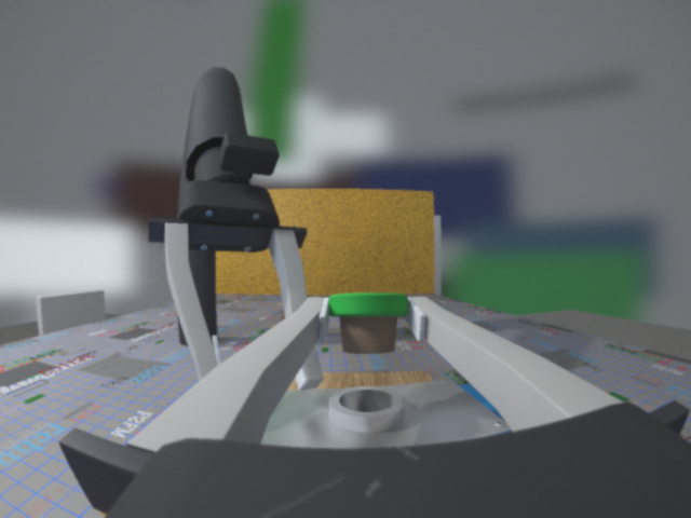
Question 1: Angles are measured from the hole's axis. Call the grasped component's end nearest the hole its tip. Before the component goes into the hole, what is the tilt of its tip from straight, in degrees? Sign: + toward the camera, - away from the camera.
+10°
